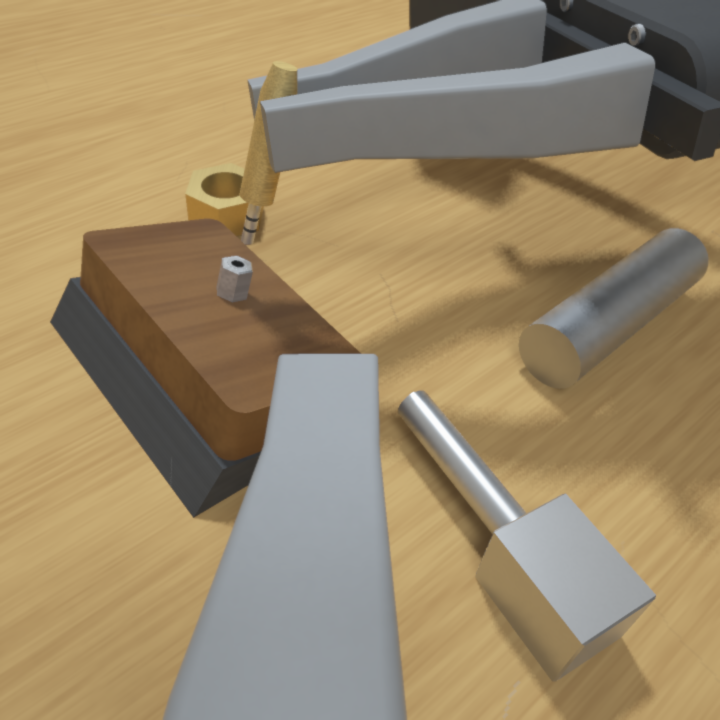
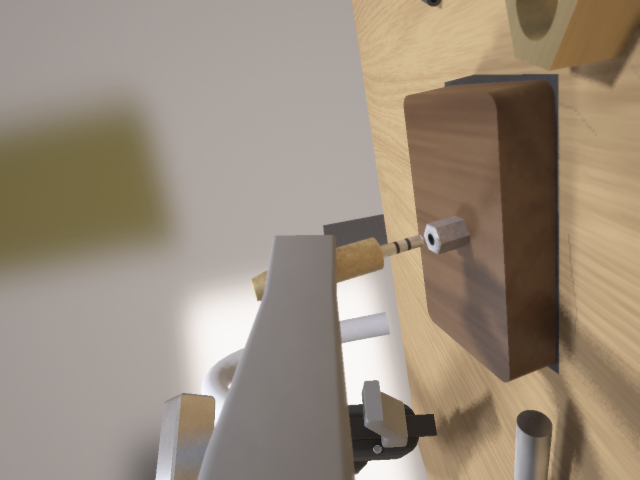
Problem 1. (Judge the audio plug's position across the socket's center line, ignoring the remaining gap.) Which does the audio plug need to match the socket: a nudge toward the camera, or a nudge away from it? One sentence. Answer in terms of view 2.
It needs a nudge away from the camera.

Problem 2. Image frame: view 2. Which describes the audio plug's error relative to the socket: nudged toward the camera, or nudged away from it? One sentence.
It's nudged toward the camera.

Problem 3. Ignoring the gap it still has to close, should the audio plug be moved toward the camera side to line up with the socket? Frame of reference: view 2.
No

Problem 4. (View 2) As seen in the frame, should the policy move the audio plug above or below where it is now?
Below

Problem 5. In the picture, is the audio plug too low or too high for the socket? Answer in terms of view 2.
It's too high in the picture.

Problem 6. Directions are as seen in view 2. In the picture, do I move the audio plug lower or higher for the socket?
Move it lower in the picture.
